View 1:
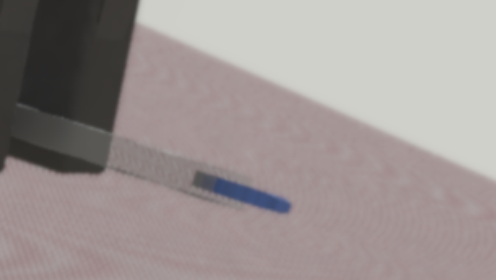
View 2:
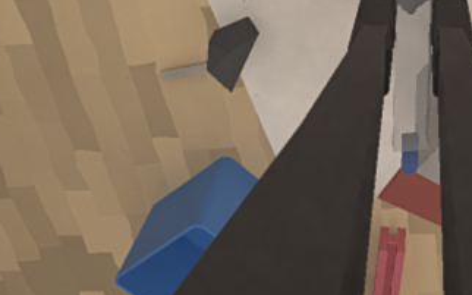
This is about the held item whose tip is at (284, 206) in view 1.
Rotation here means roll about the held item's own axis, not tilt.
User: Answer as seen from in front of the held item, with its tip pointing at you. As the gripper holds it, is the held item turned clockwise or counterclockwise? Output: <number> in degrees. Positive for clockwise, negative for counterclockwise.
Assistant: 10
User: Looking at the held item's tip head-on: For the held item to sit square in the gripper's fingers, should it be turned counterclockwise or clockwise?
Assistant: counterclockwise
